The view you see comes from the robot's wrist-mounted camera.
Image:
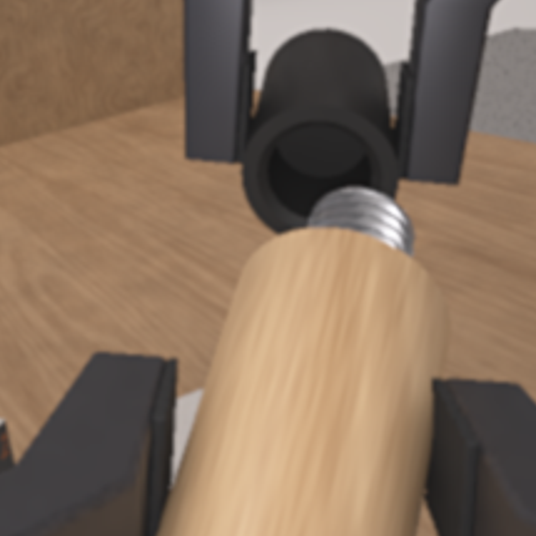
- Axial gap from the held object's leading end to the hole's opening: 13.1 mm
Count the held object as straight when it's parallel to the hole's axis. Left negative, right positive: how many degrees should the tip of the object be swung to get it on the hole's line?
-9.3°
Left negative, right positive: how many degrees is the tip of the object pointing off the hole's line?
9.3°
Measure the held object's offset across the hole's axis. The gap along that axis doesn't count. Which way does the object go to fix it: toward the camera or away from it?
Toward the camera, 2.0 mm.
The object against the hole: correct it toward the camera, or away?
toward the camera
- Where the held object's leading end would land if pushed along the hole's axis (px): (360, 190)
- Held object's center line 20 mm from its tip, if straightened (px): (364, 302)
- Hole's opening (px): (318, 178)
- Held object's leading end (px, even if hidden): (362, 228)
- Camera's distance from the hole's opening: 15.4 cm
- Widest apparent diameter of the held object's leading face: 99 px
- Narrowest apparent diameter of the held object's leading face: 75 px
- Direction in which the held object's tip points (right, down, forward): [0.31, -0.47, 0.83]
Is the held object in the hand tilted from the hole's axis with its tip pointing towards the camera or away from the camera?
Towards
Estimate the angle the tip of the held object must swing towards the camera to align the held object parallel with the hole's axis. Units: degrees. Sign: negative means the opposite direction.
-9.7
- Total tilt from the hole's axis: 13.4 degrees
